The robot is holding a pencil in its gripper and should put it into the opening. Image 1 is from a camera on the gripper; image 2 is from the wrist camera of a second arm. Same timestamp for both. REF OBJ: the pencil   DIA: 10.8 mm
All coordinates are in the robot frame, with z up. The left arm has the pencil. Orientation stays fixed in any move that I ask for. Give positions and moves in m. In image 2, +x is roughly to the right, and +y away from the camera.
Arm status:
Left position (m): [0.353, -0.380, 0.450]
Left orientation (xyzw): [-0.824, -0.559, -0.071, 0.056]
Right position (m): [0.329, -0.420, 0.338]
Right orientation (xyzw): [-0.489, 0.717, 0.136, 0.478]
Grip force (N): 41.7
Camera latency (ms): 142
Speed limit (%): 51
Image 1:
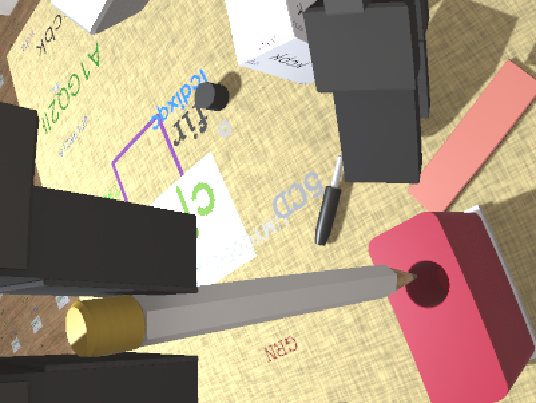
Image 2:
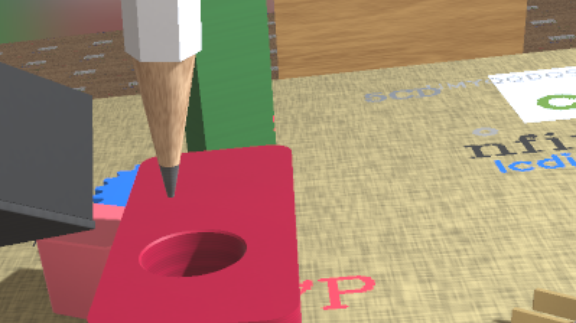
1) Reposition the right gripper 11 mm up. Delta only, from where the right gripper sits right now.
[0.000, 0.000, 0.011]

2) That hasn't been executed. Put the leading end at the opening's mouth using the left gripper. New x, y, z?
[0.355, -0.376, 0.439]
